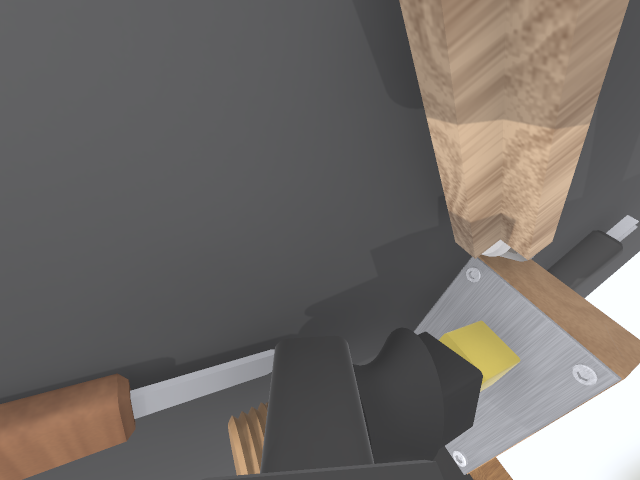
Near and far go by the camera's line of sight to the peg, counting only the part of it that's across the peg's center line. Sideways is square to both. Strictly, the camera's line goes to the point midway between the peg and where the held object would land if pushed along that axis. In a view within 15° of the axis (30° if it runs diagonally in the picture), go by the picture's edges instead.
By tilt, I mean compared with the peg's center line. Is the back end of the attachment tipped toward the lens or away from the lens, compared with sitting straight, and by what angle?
Away from the lens, 10°
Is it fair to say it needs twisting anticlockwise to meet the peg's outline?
No
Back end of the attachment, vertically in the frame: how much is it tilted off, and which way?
2°, down
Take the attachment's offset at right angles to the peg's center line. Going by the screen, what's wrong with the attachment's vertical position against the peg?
It's low
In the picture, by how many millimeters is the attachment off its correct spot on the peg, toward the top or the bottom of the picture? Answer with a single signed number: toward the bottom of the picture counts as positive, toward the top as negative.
+1.5 mm
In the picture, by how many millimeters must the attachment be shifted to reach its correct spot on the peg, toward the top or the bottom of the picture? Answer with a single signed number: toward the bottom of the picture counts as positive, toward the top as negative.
-1.5 mm
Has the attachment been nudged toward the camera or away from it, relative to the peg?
Toward it
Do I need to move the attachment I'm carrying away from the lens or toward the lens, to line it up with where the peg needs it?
I need to move it away from the lens.
